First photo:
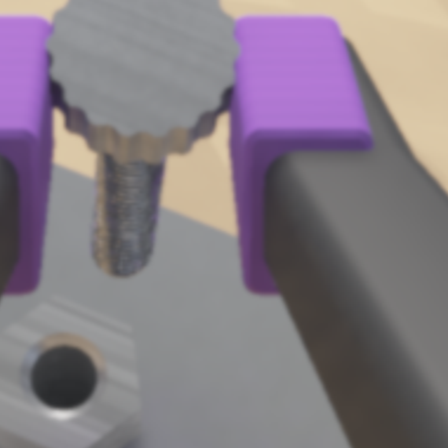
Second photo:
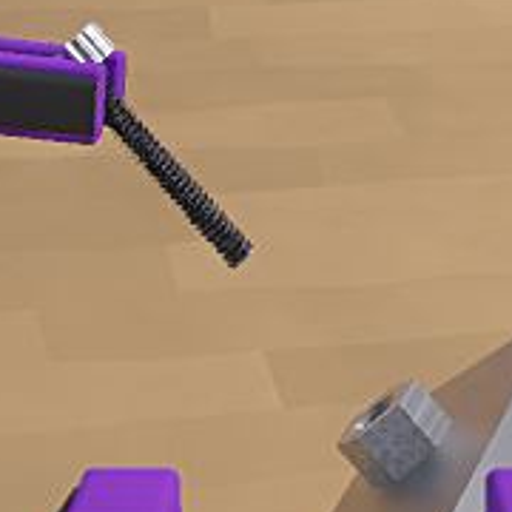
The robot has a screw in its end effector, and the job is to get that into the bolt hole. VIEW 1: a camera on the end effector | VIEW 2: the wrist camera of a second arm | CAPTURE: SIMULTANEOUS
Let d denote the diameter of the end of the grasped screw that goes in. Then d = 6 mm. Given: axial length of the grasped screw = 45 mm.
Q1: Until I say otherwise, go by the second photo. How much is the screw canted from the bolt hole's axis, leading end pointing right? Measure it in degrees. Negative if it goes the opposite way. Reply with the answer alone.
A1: 1
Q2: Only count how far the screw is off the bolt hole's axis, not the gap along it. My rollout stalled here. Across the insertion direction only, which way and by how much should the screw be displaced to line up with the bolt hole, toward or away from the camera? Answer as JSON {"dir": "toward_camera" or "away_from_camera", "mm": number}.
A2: {"dir": "away_from_camera", "mm": 6.7}
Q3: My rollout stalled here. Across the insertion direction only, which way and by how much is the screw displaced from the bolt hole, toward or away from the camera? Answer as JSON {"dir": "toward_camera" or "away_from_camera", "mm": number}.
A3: {"dir": "toward_camera", "mm": 6.7}
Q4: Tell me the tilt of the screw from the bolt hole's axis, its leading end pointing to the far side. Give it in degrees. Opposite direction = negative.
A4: 3
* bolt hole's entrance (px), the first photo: x=63, y=374
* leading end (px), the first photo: x=121, y=249
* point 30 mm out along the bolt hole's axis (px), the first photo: x=53, y=286
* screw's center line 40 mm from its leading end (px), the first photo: x=140, y=74
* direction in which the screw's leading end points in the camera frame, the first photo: [-0.04, 0.44, 0.90]
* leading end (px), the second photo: x=244, y=258
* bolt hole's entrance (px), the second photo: x=374, y=412
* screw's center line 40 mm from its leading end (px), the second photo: x=81, y=75
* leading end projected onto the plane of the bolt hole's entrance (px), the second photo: x=381, y=416
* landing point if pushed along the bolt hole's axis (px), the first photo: x=124, y=360
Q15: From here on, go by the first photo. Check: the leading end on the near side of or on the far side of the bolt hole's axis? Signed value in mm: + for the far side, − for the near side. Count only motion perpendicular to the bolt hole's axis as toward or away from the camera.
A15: 1.1
